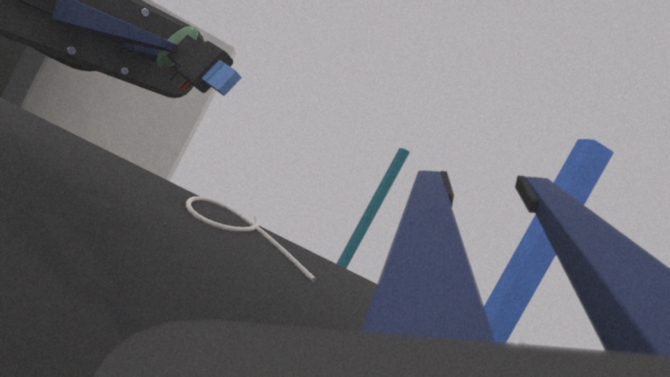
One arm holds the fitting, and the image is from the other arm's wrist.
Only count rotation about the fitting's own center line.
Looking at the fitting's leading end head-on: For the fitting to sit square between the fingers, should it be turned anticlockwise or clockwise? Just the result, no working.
anticlockwise
